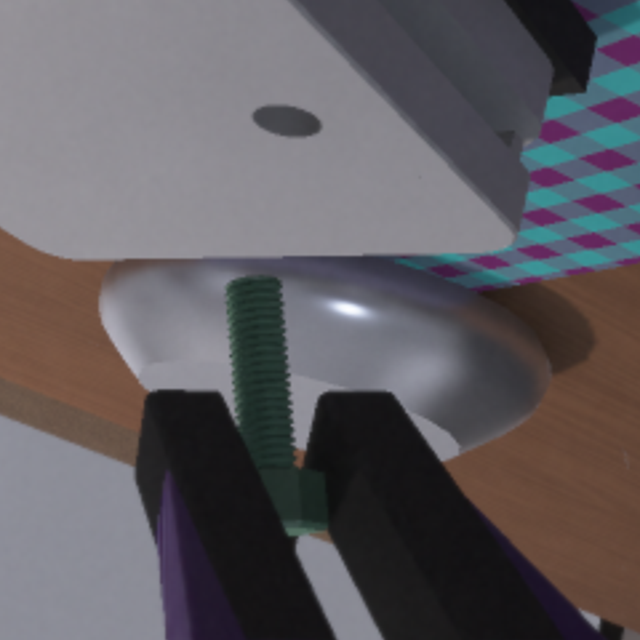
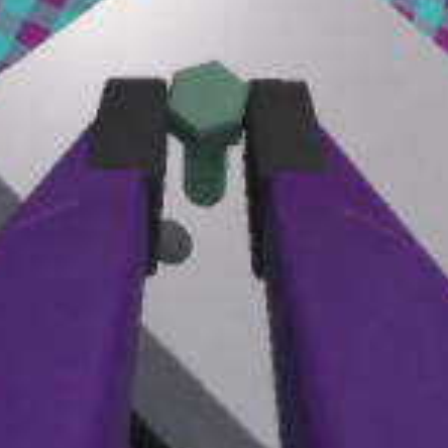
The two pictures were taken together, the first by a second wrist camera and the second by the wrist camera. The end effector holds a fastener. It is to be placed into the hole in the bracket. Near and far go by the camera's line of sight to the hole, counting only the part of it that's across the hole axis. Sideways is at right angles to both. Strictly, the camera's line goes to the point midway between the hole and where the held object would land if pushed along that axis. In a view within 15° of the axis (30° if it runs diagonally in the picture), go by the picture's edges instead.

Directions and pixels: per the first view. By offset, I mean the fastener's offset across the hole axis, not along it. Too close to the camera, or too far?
Too close.
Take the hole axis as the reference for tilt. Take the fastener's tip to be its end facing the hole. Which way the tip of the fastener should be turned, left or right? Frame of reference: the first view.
It should be turned to the right.
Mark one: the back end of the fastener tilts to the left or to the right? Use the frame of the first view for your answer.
right
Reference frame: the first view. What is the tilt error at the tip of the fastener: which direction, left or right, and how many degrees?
Left, 18°
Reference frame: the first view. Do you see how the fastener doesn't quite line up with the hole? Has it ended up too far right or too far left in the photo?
It's ended up too far right.
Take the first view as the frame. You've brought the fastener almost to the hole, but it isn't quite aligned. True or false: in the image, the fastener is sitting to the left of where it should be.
False
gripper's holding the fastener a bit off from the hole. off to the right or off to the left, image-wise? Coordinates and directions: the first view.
to the right
